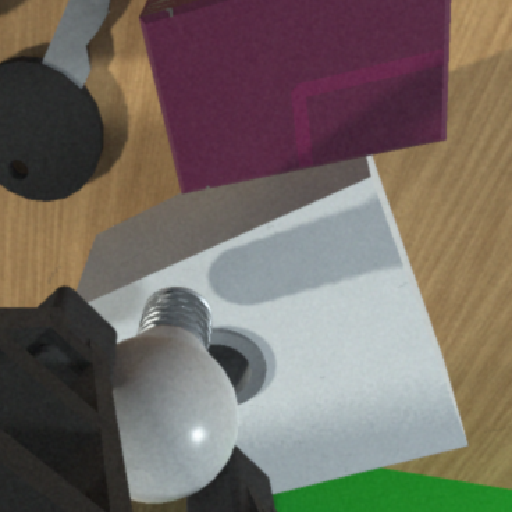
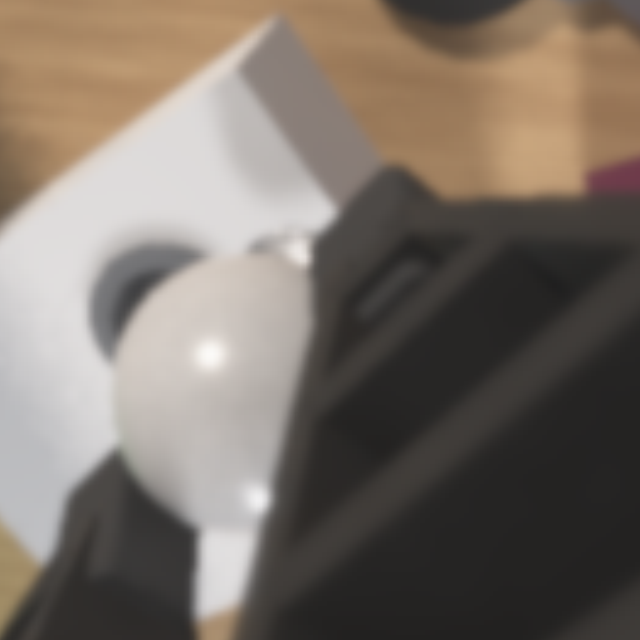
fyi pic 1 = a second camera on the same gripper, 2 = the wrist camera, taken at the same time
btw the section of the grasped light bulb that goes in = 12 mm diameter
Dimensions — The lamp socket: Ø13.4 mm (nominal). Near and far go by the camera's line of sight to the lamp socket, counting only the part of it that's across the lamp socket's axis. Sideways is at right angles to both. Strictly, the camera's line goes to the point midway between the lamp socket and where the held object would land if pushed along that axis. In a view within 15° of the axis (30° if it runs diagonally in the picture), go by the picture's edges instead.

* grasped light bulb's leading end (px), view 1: (178, 315)
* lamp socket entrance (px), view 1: (215, 372)
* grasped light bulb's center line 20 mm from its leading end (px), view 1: (160, 390)
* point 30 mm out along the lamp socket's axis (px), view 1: (204, 495)
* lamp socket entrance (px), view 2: (167, 324)
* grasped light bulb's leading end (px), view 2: (293, 280)
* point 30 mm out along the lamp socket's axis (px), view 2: (82, 467)
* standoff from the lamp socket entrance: 5 mm
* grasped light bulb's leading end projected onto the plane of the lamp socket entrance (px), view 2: (300, 261)
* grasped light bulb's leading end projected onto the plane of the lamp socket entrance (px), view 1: (181, 298)

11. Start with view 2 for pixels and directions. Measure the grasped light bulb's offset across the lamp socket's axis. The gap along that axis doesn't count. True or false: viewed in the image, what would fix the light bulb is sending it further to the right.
False

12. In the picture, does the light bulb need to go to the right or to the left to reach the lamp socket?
It needs to go to the left.

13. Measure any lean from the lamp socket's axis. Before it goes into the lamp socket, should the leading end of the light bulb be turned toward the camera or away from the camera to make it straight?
toward

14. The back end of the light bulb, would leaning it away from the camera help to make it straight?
Yes

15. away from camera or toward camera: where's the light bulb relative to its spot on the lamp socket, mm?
toward camera, 14 mm

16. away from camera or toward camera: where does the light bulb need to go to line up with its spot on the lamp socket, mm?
away from camera, 14 mm

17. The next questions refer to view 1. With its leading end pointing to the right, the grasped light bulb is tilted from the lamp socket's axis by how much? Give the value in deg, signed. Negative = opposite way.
2.1

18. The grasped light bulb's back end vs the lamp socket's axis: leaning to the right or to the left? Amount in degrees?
2.1° left
